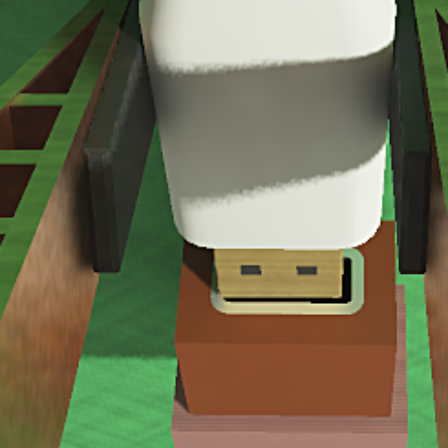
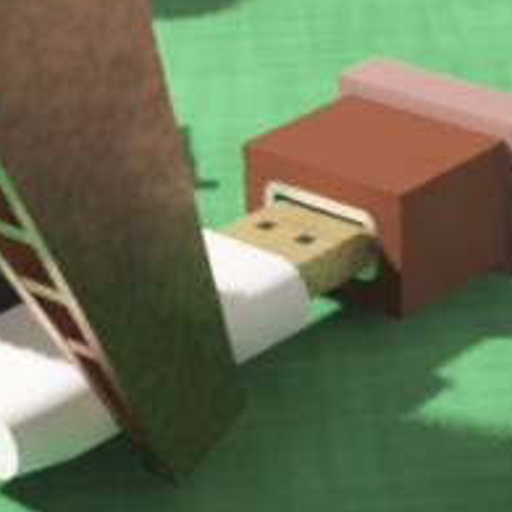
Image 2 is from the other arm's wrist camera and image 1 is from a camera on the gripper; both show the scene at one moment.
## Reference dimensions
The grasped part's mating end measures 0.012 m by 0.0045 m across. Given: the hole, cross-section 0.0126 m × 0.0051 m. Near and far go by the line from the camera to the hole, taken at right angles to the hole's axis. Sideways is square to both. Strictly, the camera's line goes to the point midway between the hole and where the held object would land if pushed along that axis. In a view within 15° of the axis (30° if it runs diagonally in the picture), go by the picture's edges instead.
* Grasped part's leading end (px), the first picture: (280, 277)
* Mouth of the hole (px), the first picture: (288, 279)
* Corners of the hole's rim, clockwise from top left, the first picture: (225, 255), (352, 257), (352, 303), (222, 302)
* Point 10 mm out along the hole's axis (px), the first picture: (285, 227)
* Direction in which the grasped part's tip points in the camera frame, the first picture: [-0.02, 0.61, 0.79]
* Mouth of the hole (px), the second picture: (320, 230)
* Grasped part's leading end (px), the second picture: (324, 233)
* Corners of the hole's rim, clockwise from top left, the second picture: (273, 191), (366, 223), (368, 270), (275, 236)
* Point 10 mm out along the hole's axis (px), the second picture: (253, 265)
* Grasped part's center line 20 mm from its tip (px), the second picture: (184, 306)
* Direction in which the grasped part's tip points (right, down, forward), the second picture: [0.64, -0.32, 0.69]
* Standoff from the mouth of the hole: 0.2 mm
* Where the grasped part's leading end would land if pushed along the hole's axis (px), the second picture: (325, 232)
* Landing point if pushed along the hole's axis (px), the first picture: (281, 278)

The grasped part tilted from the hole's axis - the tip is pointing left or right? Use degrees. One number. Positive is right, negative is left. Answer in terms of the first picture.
0

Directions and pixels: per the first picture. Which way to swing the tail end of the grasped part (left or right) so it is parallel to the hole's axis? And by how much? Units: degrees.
0°

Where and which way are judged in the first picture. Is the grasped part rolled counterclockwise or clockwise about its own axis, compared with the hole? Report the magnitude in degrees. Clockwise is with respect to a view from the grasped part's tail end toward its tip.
1° counterclockwise

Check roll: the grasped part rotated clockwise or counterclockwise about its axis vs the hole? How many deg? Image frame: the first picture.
1° counterclockwise

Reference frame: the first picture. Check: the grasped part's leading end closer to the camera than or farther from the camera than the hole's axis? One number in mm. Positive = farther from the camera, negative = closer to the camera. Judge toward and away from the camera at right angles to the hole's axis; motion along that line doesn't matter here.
0.1
